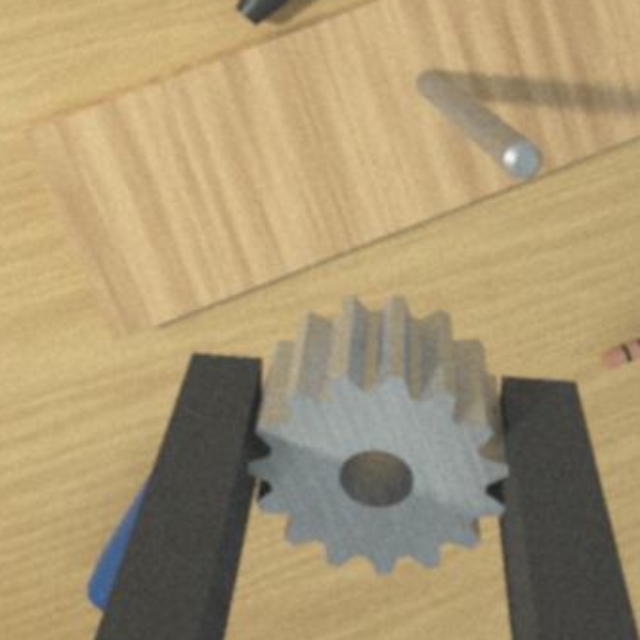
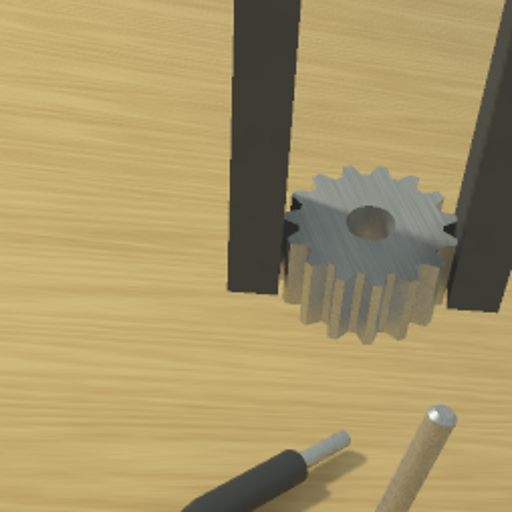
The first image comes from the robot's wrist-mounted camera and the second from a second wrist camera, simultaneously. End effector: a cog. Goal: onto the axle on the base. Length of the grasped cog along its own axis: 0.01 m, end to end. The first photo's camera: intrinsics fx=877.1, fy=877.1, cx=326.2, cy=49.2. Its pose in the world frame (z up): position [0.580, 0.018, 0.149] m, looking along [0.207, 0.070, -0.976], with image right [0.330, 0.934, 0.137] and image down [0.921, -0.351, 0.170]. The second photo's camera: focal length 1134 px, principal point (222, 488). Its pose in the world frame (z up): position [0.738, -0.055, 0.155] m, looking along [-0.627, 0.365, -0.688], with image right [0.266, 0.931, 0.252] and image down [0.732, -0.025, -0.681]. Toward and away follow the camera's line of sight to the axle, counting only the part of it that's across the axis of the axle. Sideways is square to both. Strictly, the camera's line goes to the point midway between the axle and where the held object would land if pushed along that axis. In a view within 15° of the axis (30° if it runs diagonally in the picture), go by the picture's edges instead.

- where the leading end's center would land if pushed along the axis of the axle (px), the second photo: (299, 430)
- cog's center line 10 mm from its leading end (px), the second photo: (370, 225)
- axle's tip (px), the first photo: (526, 162)
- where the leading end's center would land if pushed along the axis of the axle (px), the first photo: (337, 270)
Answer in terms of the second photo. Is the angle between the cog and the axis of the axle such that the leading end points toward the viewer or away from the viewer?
away
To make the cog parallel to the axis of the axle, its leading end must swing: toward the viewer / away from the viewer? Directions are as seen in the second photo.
toward
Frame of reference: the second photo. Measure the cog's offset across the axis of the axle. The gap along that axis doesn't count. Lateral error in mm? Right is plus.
-18.9 mm
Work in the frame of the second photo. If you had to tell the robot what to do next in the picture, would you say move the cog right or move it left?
I'd say move it right.
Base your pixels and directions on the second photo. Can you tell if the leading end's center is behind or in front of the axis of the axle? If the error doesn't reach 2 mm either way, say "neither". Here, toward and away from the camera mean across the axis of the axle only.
in front
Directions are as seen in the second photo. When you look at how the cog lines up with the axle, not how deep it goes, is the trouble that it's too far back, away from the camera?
No
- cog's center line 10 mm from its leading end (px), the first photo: (376, 475)
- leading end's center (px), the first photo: (380, 390)
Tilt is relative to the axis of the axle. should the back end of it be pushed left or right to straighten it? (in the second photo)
right
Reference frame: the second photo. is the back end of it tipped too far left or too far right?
left
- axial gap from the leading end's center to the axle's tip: 27.5 mm
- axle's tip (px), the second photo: (444, 411)
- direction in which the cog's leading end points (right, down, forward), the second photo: [-0.01, 0.57, 0.82]
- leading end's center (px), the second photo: (361, 282)
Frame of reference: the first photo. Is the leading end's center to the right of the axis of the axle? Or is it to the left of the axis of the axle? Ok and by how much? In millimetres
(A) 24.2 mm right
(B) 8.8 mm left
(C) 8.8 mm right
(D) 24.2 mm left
D
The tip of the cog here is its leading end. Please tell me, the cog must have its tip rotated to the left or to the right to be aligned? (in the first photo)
To the left.
